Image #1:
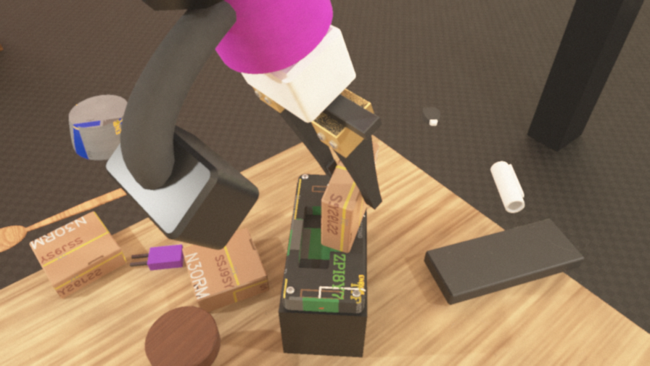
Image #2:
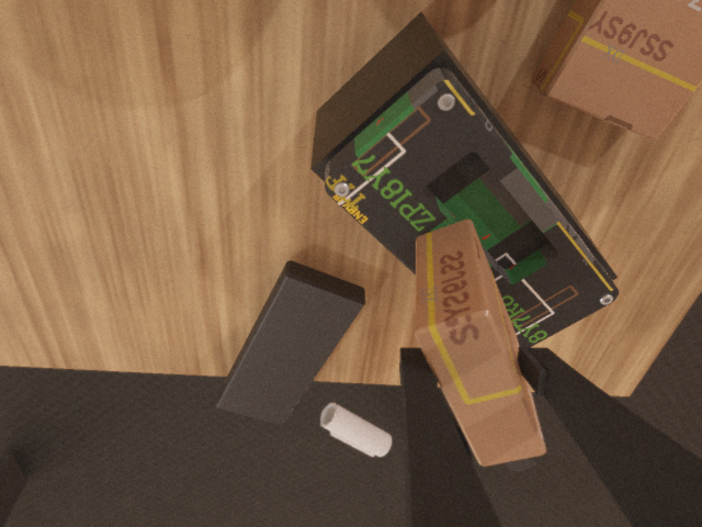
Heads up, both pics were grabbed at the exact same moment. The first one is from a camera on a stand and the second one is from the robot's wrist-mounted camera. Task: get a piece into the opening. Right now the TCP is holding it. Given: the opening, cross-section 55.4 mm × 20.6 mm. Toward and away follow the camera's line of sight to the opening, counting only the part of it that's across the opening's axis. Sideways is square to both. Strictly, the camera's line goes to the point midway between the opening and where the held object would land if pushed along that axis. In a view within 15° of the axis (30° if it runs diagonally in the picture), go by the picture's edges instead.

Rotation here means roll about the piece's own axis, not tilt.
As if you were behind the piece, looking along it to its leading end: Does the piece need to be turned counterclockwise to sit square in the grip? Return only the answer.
no
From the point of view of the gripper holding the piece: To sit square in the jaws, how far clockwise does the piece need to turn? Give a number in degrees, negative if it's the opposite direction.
26.5
